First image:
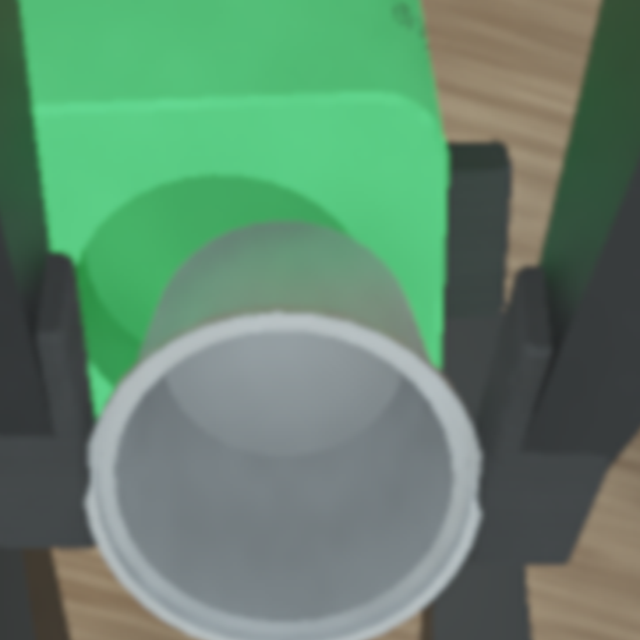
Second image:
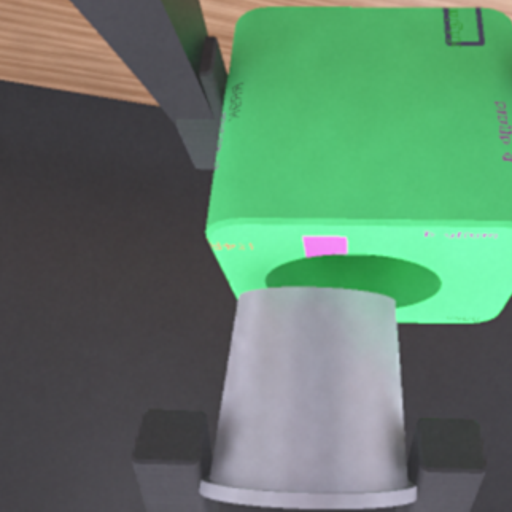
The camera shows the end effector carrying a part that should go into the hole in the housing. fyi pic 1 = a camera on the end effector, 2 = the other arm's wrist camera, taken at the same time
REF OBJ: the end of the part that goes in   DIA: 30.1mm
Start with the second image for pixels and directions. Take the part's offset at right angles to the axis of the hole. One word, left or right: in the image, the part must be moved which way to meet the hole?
right
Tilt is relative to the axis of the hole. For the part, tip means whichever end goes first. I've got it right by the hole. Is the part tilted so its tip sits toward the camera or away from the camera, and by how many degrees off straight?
Tip toward the camera, 9°
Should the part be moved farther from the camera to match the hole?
Yes
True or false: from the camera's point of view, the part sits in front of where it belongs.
True
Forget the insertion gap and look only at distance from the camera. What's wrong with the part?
Too close to the camera.
